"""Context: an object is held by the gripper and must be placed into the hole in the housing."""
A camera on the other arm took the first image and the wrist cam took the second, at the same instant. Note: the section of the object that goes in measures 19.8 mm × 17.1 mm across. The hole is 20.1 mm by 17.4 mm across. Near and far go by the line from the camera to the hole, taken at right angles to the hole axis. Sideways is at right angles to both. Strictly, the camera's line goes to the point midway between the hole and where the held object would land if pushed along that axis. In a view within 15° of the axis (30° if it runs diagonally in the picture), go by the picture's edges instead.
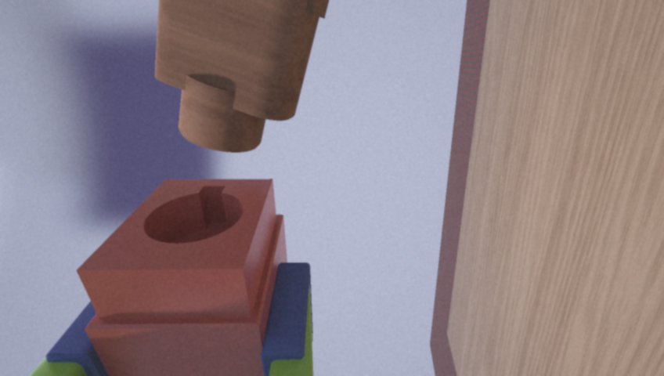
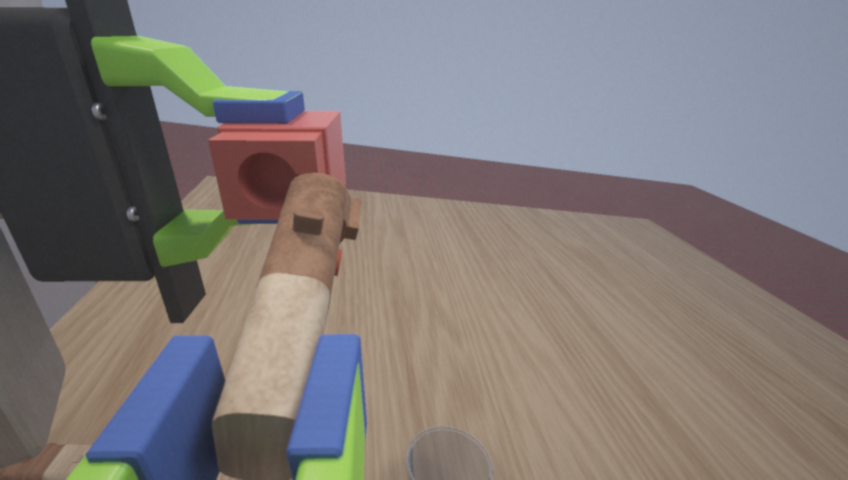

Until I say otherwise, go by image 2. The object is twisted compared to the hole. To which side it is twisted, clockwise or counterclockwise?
Clockwise

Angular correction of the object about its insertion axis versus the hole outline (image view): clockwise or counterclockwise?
counterclockwise

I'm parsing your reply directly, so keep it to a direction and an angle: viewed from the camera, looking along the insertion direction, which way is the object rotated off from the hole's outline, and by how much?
clockwise 14°

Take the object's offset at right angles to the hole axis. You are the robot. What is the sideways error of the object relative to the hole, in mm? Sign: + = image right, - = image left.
+17 mm

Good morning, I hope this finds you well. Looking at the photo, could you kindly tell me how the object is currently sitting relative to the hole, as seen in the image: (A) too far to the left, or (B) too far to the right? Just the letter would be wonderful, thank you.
B

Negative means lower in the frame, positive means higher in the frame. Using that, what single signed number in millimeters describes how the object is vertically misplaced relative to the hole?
-2 mm

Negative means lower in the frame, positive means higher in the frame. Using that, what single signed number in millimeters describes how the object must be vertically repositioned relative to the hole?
+2 mm

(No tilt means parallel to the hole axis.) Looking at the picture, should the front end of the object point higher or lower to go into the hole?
lower

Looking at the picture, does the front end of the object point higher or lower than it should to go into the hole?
higher
